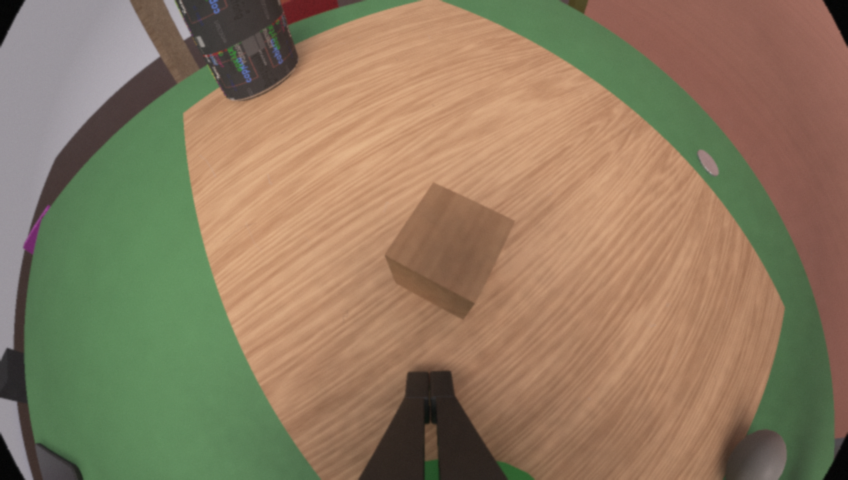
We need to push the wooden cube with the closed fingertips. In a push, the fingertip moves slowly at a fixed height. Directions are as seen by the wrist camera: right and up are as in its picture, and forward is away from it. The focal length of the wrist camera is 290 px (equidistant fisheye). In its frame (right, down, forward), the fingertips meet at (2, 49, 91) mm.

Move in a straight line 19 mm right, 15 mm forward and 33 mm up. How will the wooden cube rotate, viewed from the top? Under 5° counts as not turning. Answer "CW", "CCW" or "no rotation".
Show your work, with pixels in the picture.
The push goes from (429, 384) to (479, 283).
In the picture, it goes mostly up.
The center of mass is at (449, 255). Projected to the push's height, it's at (447, 265).
The push's line passes right of the center of mass.
Pushing up, right of the center of mass, turns it counterclockwise.
Answer: CCW
